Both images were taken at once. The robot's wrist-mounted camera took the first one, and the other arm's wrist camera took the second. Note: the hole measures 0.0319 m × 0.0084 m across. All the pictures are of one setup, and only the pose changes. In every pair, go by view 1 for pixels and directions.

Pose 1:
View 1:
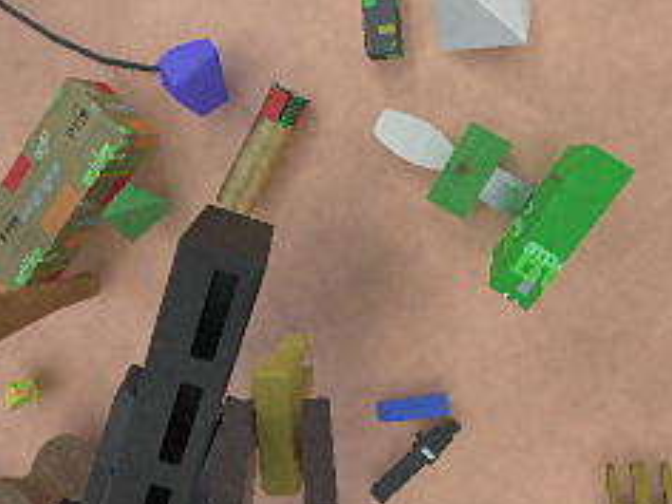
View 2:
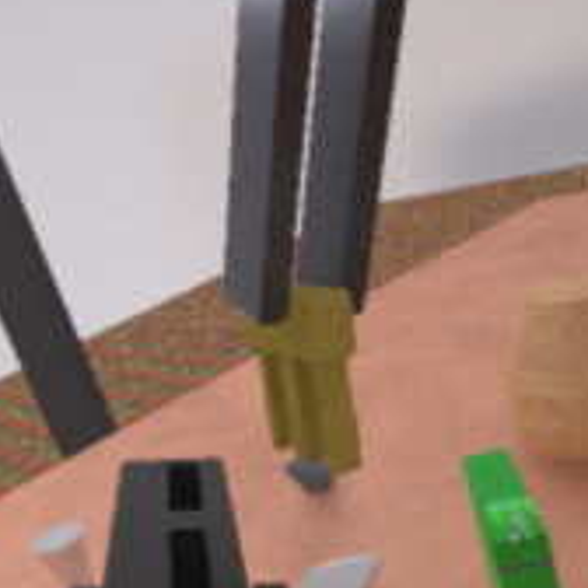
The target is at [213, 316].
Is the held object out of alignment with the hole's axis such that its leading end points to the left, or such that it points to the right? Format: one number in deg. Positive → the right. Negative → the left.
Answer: 10

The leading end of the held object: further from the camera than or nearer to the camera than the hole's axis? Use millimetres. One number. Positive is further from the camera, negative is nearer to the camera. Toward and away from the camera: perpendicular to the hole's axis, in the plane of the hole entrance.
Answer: 11.2

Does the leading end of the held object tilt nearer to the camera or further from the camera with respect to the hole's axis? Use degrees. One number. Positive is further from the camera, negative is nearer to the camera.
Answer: 1

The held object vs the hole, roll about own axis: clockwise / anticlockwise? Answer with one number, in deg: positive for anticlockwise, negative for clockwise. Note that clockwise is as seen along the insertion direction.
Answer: 23

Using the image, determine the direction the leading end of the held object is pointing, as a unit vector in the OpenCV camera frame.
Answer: [0.14, -0.23, 0.96]

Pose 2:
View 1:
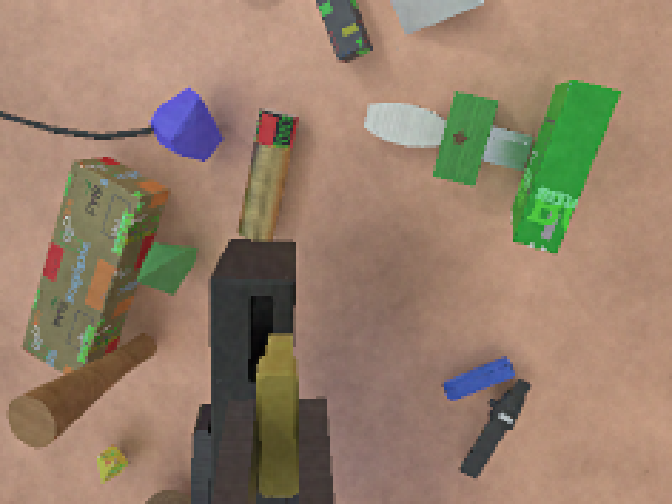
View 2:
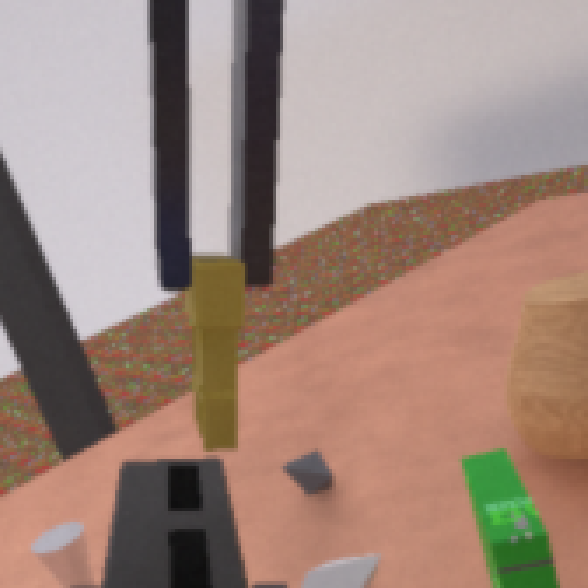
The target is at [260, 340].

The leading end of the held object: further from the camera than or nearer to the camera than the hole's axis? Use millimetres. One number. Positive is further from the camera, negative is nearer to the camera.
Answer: 5.3

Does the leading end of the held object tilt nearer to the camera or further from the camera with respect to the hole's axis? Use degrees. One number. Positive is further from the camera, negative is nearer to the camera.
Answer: 2

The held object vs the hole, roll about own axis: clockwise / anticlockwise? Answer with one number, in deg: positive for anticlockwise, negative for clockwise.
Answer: 3

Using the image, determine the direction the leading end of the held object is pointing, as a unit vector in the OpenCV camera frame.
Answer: [-0.03, -0.21, 0.98]

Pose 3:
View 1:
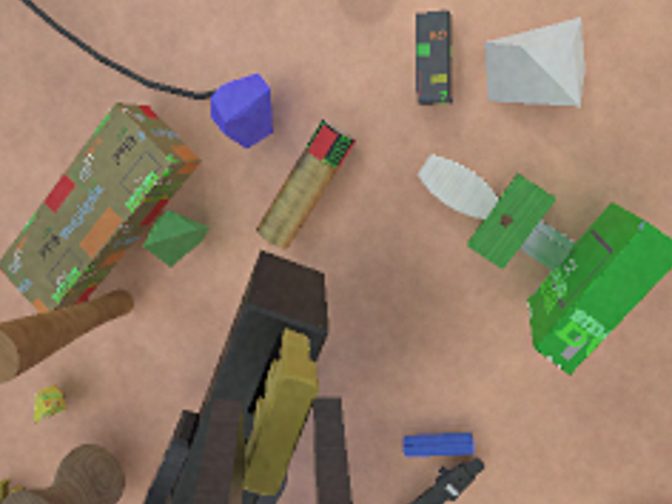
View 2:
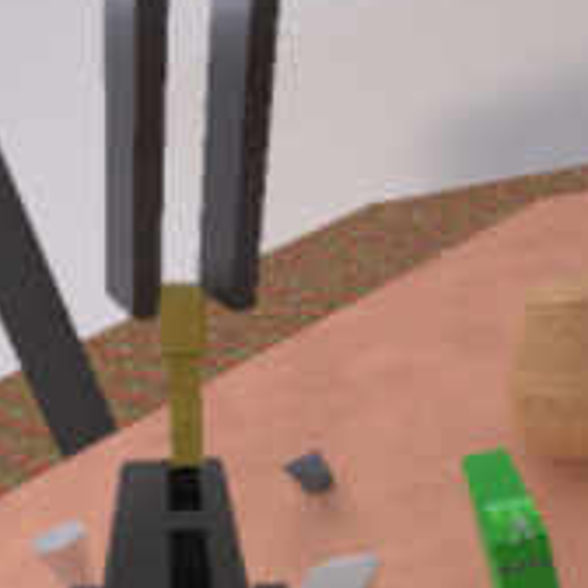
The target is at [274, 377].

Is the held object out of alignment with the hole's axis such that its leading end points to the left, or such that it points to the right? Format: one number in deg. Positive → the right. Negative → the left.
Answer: -1

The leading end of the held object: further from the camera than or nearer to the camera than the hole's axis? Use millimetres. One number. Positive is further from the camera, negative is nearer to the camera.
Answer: -6.2

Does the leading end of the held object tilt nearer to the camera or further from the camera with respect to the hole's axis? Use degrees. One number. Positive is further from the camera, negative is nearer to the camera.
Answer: 3

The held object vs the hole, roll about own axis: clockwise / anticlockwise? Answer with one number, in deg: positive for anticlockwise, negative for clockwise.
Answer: 1

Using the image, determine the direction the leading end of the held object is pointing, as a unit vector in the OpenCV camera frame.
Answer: [-0.03, -0.25, 0.97]

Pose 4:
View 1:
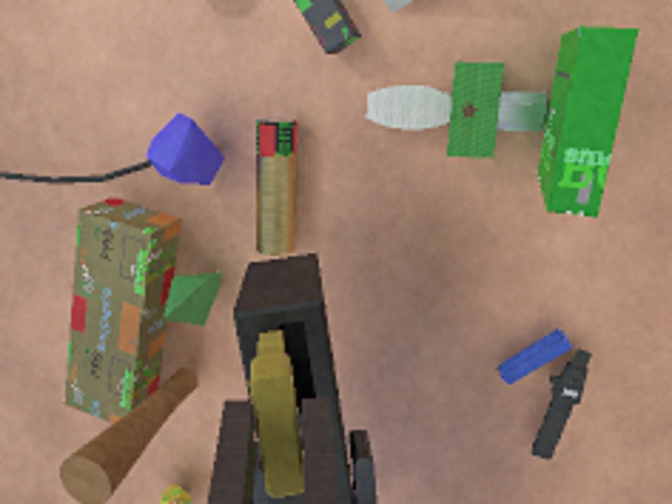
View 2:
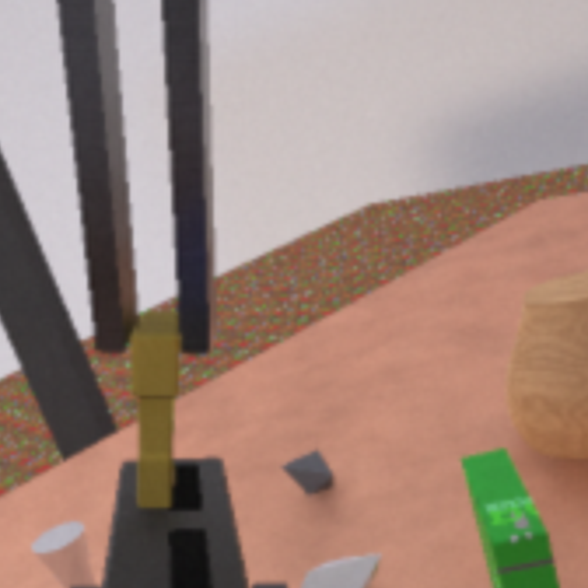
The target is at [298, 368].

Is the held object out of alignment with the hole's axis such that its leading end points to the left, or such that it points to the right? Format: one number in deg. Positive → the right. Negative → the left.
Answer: -2

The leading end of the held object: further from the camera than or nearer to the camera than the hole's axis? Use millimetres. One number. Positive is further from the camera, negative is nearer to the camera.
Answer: 1.5

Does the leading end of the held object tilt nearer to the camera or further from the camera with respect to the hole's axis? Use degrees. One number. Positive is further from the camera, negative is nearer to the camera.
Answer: 1

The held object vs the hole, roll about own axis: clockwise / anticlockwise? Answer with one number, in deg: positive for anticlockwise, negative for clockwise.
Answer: -2

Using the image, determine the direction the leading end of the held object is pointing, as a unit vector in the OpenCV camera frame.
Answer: [-0.07, -0.24, 0.97]

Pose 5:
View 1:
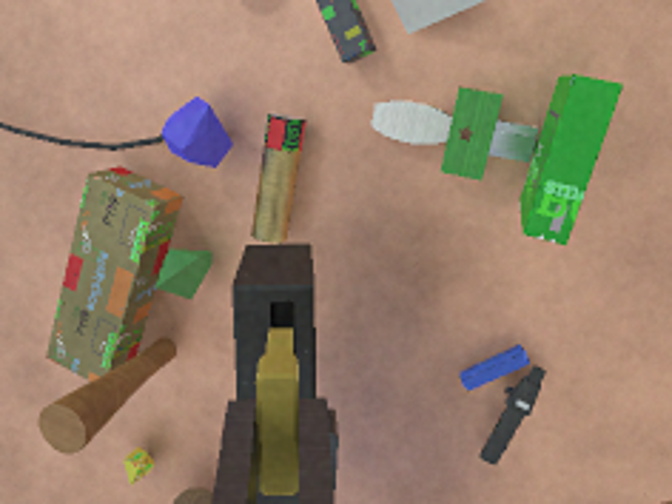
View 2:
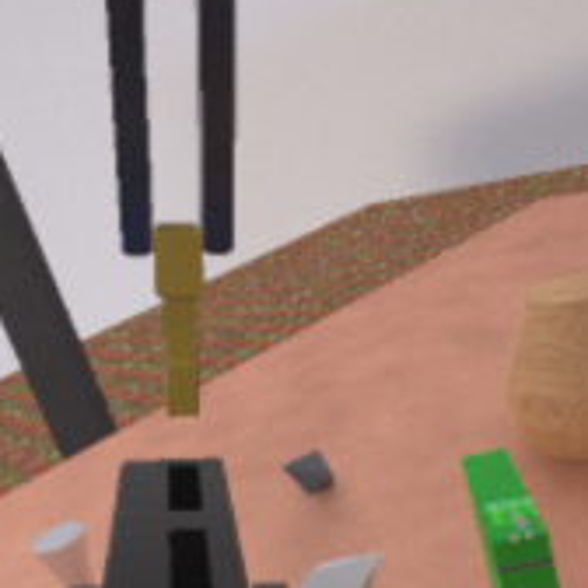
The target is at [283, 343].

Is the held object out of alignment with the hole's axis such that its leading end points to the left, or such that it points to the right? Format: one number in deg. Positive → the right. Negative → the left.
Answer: 0

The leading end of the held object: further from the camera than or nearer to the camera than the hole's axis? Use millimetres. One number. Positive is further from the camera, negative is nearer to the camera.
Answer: 0.0

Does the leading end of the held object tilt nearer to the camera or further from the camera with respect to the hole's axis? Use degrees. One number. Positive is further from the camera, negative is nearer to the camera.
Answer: 0

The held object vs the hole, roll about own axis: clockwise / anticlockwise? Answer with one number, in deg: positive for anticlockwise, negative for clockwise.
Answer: 0

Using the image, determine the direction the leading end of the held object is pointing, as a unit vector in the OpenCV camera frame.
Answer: [-0.03, -0.26, 0.96]
